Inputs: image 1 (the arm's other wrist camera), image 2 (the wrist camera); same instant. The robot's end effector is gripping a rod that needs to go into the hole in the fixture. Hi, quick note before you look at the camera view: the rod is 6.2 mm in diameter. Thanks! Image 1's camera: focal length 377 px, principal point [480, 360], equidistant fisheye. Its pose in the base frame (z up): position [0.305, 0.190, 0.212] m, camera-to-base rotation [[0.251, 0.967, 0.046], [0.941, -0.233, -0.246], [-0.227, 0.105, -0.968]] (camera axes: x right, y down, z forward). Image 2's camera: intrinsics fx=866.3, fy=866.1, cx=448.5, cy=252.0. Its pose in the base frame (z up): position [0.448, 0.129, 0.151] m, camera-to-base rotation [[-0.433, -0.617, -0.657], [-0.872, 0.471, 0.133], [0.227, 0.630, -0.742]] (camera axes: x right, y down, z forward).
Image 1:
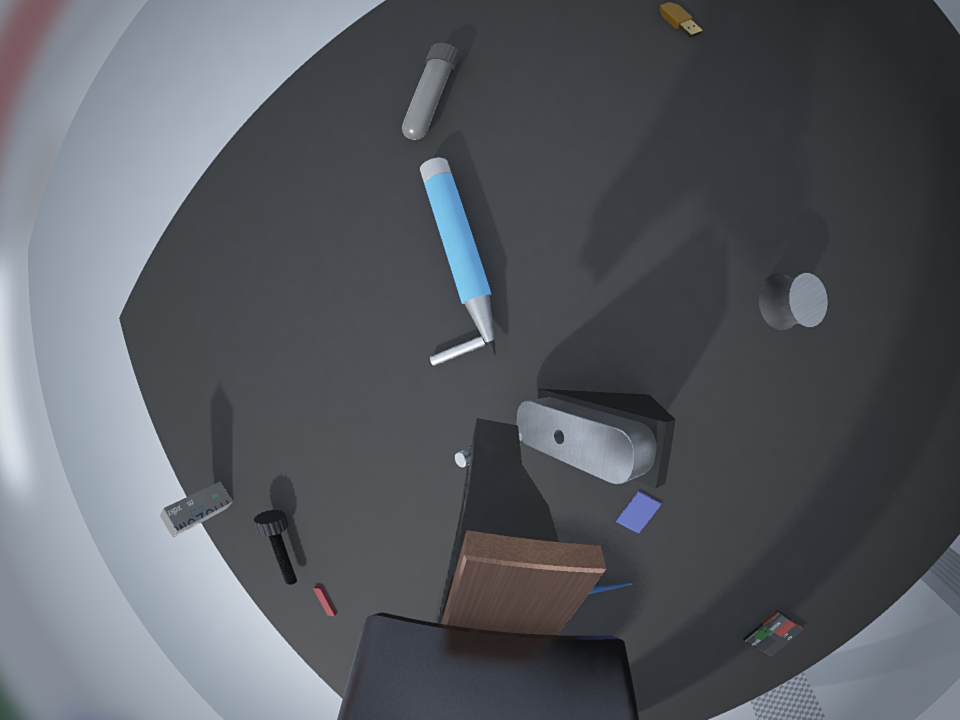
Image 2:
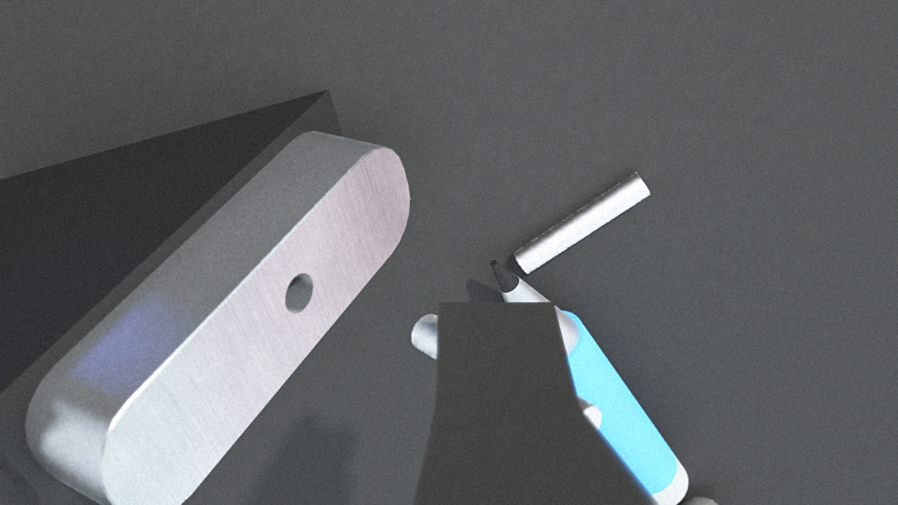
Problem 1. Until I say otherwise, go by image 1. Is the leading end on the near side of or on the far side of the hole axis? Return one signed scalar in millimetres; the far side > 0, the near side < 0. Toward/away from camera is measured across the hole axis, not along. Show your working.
Image 1: leading end at [516, 435], hole at [559, 436]
Image 2: leading end at [424, 330], hole at [299, 293]
Let g be the gap along the axis, d the offset away from image 1's camera, and s the offset downward in image 1
s ≈ -4.5 mm
In image 1 it looks 18.2 mm out along the axis: 0.75 g + 0.66 d + 0.01 s = 18.2
In image 2 it looks -0.8 mm across the axis (down is positive): -0.98 d - 0.2 s = -0.8
Solving: g = 22.8 mm, d = 1.7 mm
Final answer: 1.7
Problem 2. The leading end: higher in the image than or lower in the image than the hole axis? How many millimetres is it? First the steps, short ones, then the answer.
Leading end at [516, 435], hole at [559, 436]
Gap along the axis ≈ 22.8 mm
Pushed straight in, it lands at [554, 428]
Its miss has a component of 9.4 px toward the top of the picture
Scale that way ≈ 2.07 px/mm
Offset = 9.4 / 2.07 = 4.5 mm
Final answer: 4.5 mm higher
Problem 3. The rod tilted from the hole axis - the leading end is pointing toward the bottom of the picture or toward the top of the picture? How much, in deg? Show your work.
Leading end at [516, 435]
30 mm back along its center line: [467, 456]
If it were straight, that would be at [456, 445]
The difference has a component of 12.7 px toward the bottom of the picture
At about 2.49 px/mm, that's 12.7 / 2.49 = 5.1 mm
Its back end leans asin(5.1 / 30) = 10° that way, so its leading end points toward the top of the picture
Final answer: 10° up
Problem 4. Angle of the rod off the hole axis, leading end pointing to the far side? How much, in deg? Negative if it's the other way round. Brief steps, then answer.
If it were straight, the rod would be seen about 55° from end-on
It's seen about 44° from end-on
Its back end leans 55 - 44 = 11° to the near side, so its leading end points to the far side
Final answer: 11
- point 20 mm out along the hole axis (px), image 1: [525, 443]
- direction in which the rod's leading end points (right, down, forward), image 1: [0.71, -0.14, 0.69]
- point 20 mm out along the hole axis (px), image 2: [394, 325]
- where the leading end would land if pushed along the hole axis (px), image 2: [316, 294]
